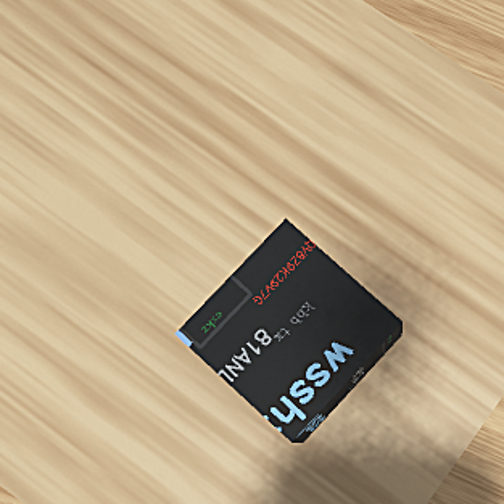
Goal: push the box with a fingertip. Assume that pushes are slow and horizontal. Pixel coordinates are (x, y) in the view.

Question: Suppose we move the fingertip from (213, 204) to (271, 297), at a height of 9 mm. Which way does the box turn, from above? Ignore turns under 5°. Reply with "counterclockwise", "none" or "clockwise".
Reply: none
